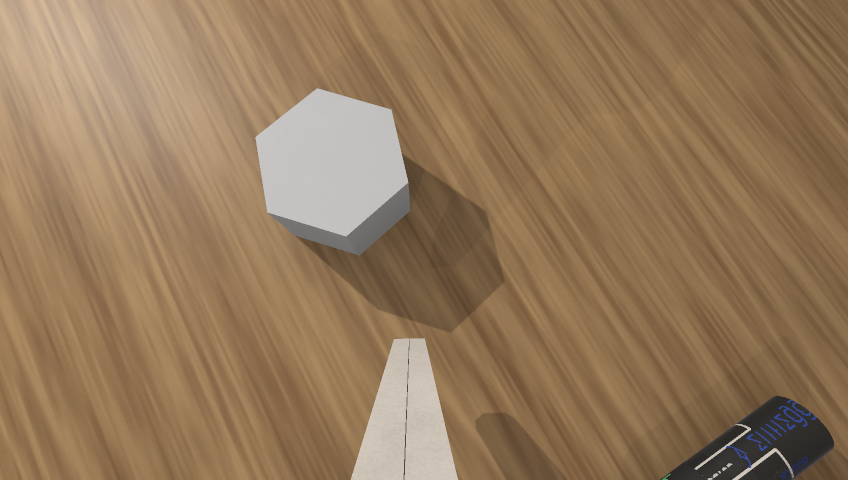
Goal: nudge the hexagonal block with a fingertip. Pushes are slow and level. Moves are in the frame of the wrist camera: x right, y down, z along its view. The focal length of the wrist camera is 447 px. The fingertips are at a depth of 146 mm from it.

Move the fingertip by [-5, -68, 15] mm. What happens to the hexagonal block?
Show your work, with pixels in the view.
The push goes from [409, 346] to [397, 149].
In the view, it goes mostly up.
The center of mass is at [339, 177]. Projected to the push's height, it's at [334, 167].
The push's line passes right of the center of mass.
Pushing up, right of the center of mass, turns it counterclockwise.
Answer: It slides, and turns counterclockwise by about 30° (seen from above).
